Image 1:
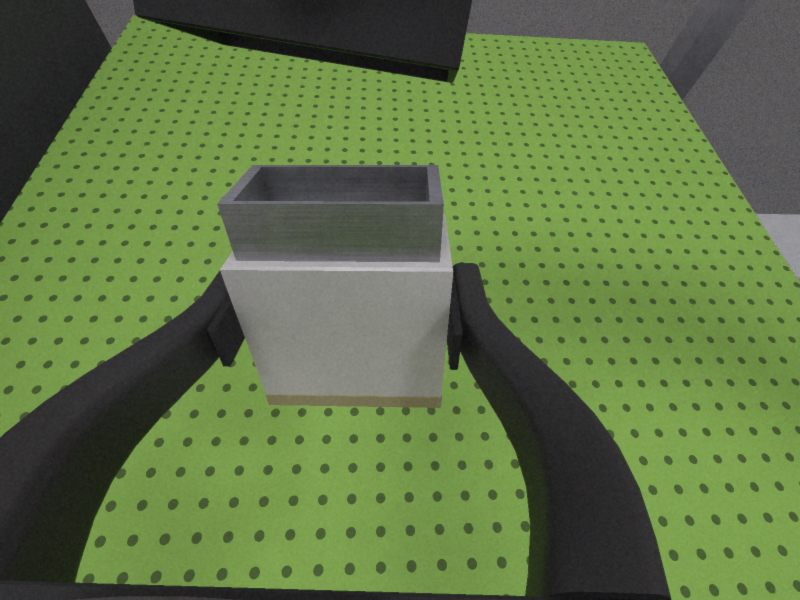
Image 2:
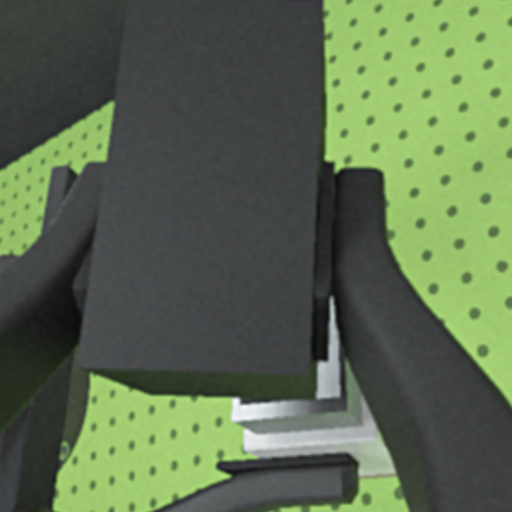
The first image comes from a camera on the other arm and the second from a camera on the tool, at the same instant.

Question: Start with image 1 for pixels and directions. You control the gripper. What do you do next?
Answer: Tilt the gripped box lid's back end 11° to the left and 11° nearer to the camera, pivoting on its leading end. Roll it 5° anticlockwise, as seen from its back end. Shift the gripped box lid 0.6 mm to the right. Then push it straight on.
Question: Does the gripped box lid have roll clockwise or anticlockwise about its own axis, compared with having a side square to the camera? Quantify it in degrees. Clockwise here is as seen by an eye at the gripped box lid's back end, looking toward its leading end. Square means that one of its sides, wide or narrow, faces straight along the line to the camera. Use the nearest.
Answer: 16° clockwise
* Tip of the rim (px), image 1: (337, 182)
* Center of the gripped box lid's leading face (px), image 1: (320, 55)
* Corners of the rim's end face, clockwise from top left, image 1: (252, 165), (438, 165), (443, 204), (216, 203)
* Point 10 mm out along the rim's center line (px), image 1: (332, 137)
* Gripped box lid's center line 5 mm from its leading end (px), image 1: (321, 23)
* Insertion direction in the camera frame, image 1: [0.01, 0.78, 0.63]
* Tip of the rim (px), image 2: (288, 299)
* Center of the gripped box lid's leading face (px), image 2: (244, 246)
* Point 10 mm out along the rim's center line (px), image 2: (273, 280)
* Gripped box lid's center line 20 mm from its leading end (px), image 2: (227, 205)
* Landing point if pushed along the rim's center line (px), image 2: (285, 297)
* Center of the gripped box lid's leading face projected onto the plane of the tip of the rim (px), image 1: (335, 183)
